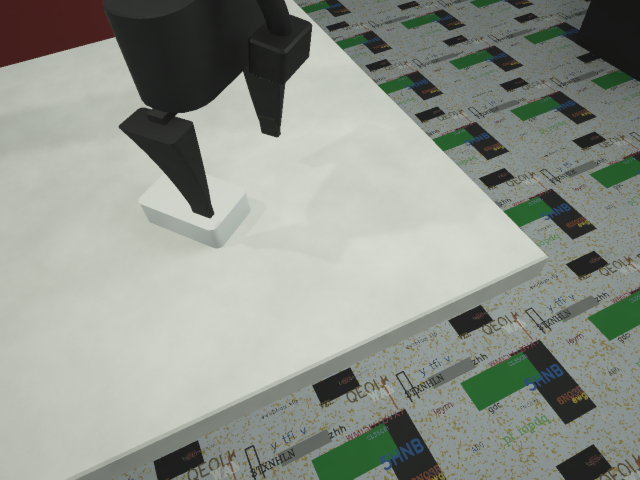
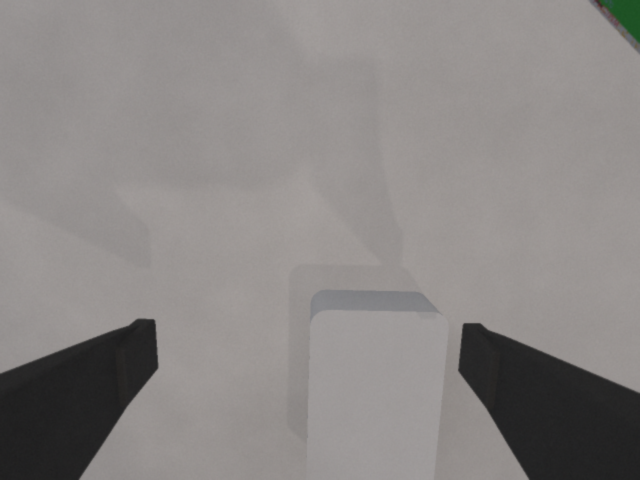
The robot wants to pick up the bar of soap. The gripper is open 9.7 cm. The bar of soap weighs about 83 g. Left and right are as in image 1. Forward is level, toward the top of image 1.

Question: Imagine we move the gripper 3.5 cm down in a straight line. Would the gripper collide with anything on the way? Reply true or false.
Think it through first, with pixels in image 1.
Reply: Path of the gripper's tip: (239, 170) to (247, 199)
Height above the table: 4.4 cm to 1.0 cm
After 2.0 cm, a finger hits the bar of soap at (215, 228).
Answer: true
